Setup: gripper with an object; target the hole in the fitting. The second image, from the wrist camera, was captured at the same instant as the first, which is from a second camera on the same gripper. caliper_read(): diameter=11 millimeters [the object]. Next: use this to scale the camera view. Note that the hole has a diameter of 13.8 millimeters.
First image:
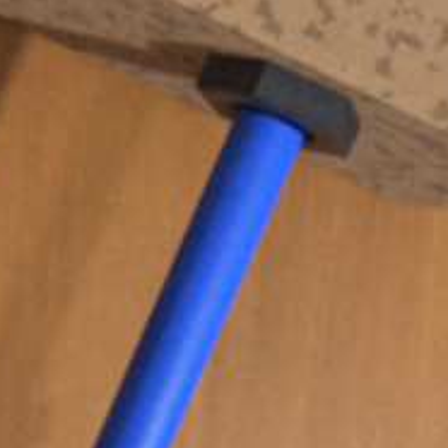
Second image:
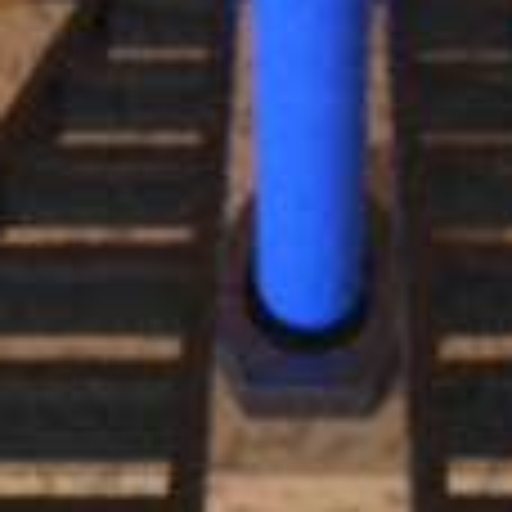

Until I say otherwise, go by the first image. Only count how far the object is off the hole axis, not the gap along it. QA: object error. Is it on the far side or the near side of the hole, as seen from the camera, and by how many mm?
Far side, 1.0 mm
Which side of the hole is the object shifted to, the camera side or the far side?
The far side, 1.0 mm.
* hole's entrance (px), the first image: [271, 123]
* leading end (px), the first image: [269, 125]
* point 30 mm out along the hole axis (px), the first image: [193, 303]
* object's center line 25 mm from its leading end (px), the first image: [205, 274]
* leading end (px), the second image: [310, 275]
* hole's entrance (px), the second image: [310, 285]
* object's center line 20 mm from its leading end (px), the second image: [311, 171]
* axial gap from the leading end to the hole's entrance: 0.2 mm
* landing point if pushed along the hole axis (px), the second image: [310, 276]
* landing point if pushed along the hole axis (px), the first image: [269, 124]
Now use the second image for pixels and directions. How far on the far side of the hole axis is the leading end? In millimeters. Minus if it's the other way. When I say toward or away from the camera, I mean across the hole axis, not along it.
1.0
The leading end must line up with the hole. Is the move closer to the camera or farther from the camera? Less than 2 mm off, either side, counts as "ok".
ok
